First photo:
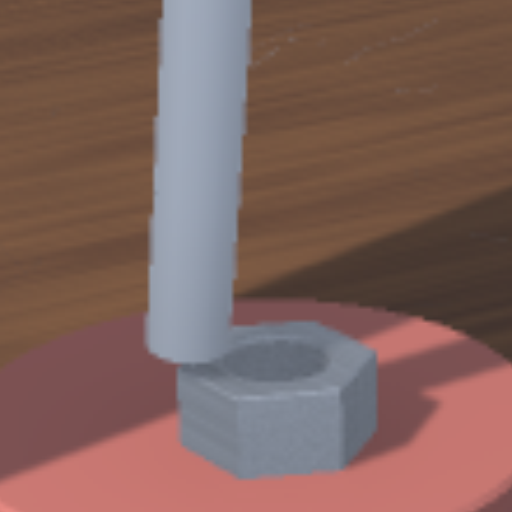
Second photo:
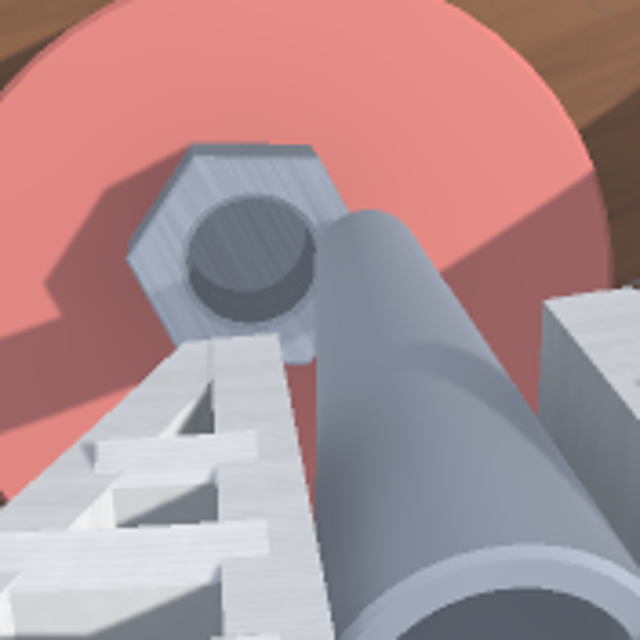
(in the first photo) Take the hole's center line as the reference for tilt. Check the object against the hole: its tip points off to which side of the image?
Left
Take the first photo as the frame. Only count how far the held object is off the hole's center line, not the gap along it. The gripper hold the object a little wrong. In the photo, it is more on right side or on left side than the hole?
Left side
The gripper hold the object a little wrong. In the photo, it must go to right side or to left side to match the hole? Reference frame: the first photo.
Right side
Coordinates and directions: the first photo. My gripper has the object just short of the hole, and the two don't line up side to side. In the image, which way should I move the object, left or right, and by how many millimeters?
Right, 12.3 mm
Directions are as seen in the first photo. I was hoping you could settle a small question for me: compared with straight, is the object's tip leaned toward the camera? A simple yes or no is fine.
No
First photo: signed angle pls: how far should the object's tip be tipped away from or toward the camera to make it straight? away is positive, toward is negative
-4°
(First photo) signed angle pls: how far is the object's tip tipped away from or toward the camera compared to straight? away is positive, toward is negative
+4°
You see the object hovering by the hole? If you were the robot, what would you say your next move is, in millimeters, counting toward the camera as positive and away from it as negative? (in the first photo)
-2.3 mm
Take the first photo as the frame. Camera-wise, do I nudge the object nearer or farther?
farther
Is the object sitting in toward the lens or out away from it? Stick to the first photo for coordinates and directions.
in
